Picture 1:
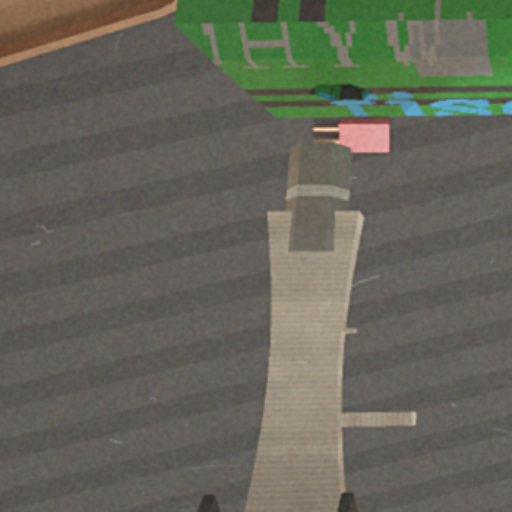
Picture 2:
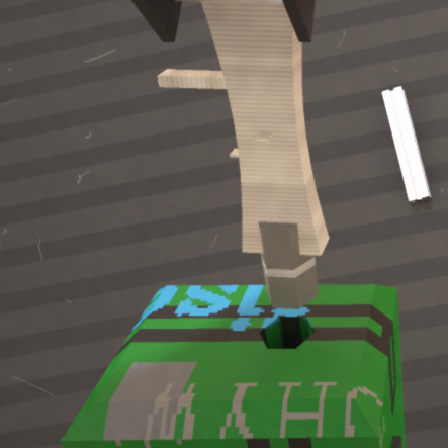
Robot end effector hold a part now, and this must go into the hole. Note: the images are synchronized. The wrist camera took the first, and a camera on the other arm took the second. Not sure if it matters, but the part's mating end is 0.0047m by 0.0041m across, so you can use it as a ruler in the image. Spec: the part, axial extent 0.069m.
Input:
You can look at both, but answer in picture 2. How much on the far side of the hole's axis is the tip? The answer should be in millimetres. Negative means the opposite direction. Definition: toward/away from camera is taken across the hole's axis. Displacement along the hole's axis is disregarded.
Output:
-0.8

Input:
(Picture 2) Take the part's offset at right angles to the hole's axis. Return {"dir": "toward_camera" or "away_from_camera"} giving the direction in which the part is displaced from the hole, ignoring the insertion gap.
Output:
{"dir": "toward_camera"}

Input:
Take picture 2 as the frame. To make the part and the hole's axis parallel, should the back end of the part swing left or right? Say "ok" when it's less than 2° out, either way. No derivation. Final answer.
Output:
ok
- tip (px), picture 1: (321, 147)
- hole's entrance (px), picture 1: (340, 92)
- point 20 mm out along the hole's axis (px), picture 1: (324, 350)
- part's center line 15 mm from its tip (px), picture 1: (307, 344)
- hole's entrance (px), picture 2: (287, 332)
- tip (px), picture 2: (293, 295)
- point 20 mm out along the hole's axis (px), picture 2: (259, 136)
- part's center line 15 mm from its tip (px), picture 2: (272, 143)
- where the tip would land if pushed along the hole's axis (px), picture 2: (298, 335)
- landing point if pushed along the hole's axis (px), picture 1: (325, 90)

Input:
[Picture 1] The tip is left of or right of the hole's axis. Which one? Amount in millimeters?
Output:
1.2 mm left

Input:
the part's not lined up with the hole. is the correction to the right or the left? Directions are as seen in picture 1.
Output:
to the right
